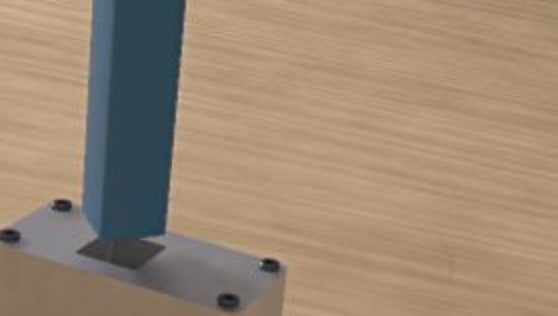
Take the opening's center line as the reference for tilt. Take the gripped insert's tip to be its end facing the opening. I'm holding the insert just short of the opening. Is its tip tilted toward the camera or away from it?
Away from the camera.
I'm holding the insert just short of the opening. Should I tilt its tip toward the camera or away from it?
Toward the camera.
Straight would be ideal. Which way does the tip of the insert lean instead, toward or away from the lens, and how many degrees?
Away from the lens, 3.8°
